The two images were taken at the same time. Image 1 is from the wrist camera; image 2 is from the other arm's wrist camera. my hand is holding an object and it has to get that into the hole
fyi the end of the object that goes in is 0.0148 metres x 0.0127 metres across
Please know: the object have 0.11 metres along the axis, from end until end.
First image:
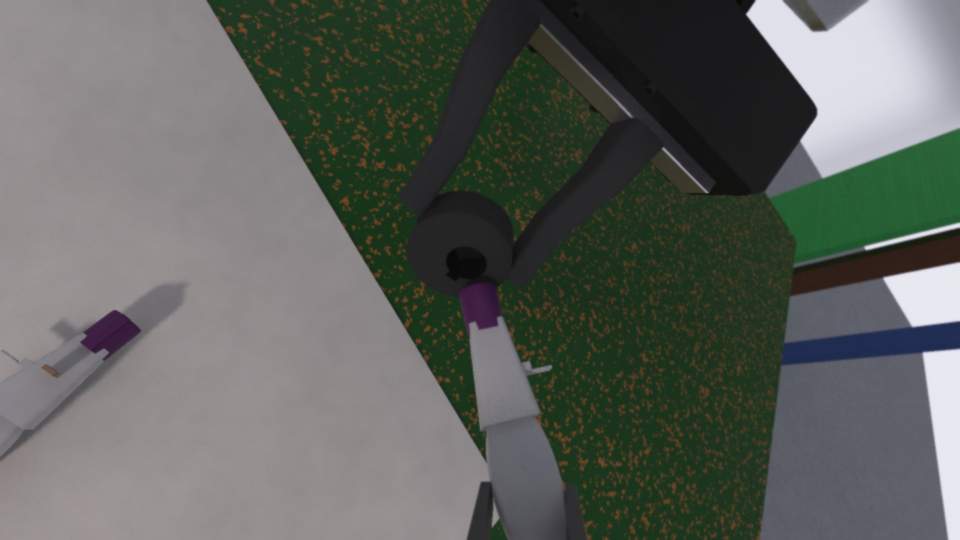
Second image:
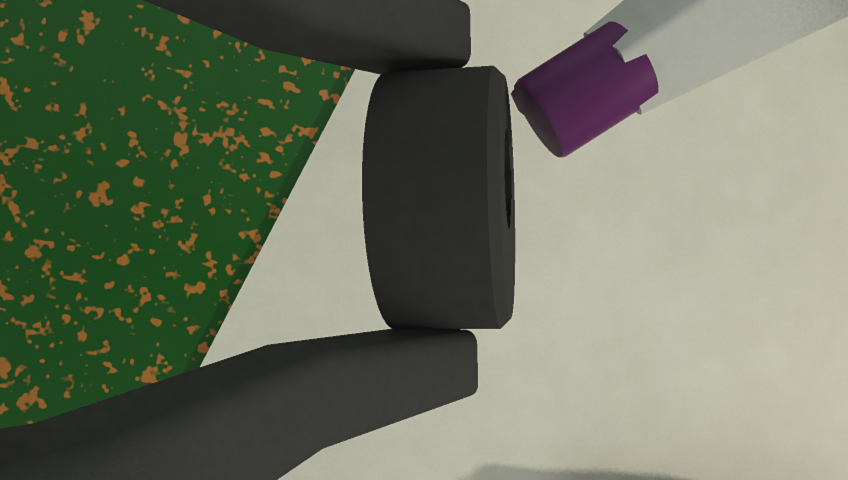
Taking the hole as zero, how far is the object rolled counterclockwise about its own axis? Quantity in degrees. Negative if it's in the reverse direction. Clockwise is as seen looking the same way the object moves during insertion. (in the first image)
+38
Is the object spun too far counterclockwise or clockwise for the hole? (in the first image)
Counterclockwise
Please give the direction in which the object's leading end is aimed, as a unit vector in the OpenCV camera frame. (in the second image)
[-0.84, 0.54, 0.00]
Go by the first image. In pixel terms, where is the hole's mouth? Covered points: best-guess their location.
x=466, y=263
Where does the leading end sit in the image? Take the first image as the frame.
x=477, y=290
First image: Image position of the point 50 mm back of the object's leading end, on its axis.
x=515, y=446
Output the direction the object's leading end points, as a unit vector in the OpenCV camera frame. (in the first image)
[-0.23, -0.88, 0.42]
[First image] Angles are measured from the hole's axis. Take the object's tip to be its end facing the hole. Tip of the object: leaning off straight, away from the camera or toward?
Toward
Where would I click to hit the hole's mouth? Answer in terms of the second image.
x=507, y=178
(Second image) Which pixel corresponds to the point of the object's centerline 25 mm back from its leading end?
x=688, y=24
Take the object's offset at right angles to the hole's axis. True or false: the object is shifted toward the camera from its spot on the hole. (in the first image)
False
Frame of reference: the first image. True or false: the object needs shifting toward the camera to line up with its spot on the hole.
True
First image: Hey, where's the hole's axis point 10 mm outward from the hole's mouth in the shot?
x=462, y=282
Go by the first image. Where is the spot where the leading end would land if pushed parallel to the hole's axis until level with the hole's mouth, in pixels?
x=478, y=283
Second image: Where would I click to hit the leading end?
x=537, y=120
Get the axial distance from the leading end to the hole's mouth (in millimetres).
4 mm
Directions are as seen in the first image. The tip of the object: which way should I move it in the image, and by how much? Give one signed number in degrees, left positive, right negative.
-22°
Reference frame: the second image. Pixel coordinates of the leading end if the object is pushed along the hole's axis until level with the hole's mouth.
x=508, y=122
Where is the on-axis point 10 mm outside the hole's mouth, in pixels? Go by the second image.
x=583, y=175
